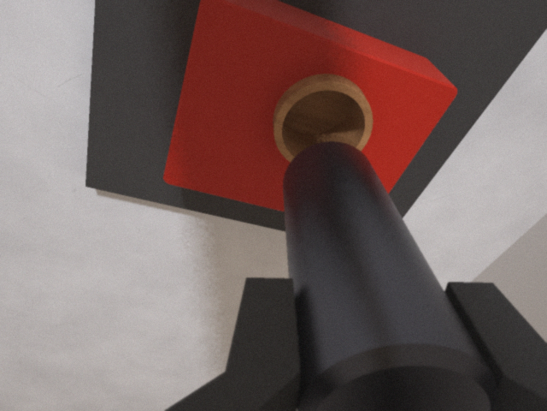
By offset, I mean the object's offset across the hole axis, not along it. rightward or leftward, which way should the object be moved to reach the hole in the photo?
rightward
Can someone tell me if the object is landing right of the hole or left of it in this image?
It's landing left of it.
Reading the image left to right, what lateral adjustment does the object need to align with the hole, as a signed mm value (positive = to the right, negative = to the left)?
+3.8 mm
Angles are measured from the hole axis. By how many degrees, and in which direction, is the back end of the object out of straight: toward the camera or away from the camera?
11°, toward the camera
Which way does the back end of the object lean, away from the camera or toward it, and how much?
Toward the camera, 11 degrees.
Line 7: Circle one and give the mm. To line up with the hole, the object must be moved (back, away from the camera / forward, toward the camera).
Back, away from the camera, 5.5 mm
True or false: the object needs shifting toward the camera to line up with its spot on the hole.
False
